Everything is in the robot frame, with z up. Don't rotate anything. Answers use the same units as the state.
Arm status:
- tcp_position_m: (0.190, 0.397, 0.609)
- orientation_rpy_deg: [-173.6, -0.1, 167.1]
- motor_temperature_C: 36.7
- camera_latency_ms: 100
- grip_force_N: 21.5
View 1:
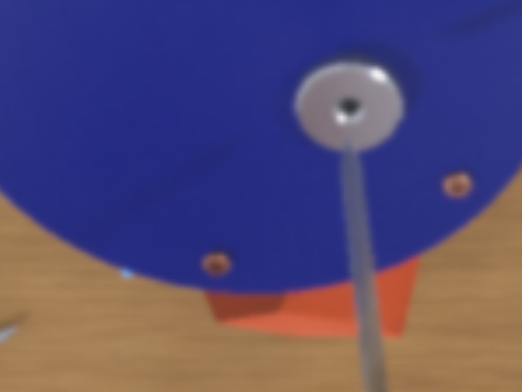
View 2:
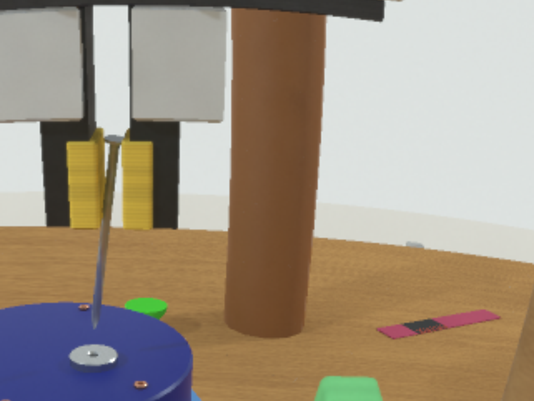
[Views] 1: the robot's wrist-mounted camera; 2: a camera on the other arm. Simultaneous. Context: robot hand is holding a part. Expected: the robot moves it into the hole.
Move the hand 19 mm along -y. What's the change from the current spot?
(0.000, -0.019, 0.000)

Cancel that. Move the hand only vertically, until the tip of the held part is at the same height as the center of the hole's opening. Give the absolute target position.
(0.190, 0.397, 0.601)
